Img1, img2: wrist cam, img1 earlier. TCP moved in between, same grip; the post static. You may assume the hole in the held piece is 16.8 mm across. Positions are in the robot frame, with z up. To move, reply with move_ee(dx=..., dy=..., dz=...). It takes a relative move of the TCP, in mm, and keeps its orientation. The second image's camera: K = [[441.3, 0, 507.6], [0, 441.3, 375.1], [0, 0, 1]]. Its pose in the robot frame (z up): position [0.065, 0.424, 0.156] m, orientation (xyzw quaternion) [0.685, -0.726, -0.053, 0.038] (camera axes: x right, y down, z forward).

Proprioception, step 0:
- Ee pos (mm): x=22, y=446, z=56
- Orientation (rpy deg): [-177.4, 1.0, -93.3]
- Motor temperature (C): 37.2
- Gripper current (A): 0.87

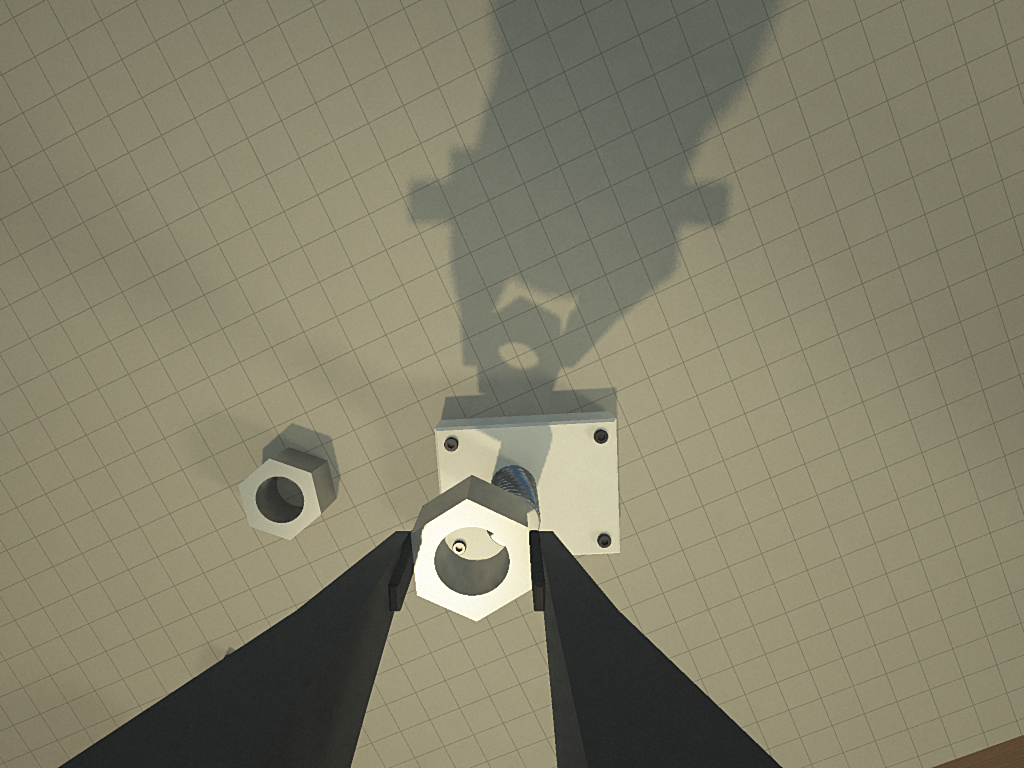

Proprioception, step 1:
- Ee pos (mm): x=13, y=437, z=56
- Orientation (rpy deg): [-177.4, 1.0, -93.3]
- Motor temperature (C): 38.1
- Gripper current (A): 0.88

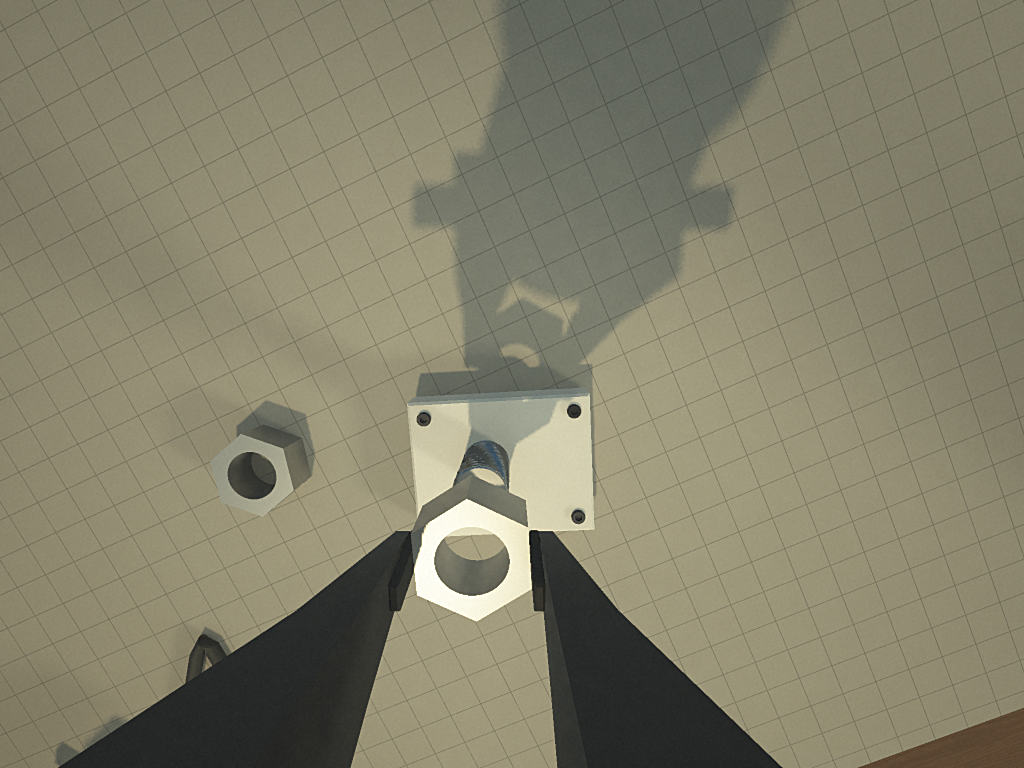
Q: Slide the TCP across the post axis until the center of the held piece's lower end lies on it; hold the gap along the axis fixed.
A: move_ee(dx=5, dy=0, dz=0)
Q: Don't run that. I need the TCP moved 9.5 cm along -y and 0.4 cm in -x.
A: move_ee(dx=-4, dy=-95, dz=0)
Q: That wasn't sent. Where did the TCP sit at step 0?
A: x=22, y=446, z=56
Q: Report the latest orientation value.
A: [-177.4, 1.0, -93.3]
